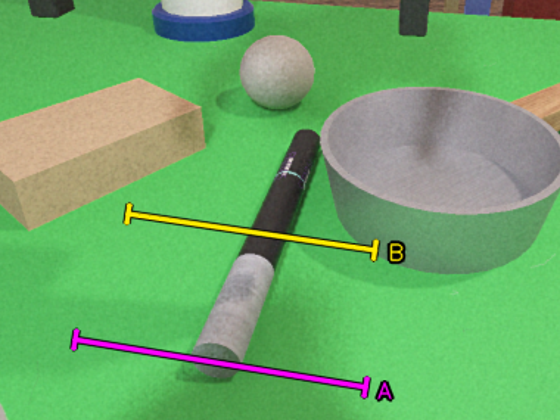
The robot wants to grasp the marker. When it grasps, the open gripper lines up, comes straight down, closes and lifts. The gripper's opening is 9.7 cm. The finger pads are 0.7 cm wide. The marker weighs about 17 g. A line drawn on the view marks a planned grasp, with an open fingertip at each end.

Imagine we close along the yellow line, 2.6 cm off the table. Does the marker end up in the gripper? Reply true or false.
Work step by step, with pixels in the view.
Open fingertips: (128, 213) and (374, 250)
Way in: clear.
Between the pads: nothing. They close 1.0 cm short of it.
Answer: false
